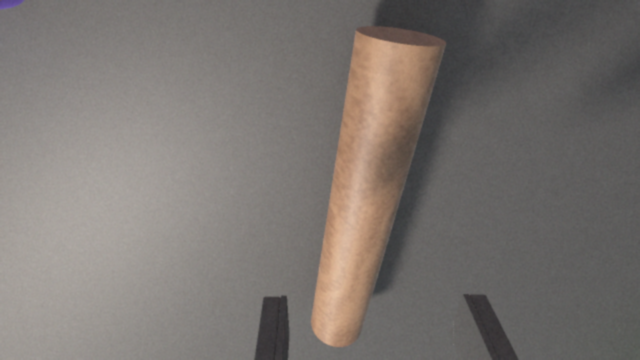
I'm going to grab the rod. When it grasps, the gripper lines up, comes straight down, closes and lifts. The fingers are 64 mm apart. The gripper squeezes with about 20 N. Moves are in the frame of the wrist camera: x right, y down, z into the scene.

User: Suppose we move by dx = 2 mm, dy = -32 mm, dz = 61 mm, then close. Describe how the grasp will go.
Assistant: It's held firmly, and lifts cleanly.

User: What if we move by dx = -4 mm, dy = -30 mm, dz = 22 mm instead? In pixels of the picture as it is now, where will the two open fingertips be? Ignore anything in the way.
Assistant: (283, 229) and (426, 228)

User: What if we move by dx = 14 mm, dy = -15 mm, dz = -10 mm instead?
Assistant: (325, 283) and (505, 281)
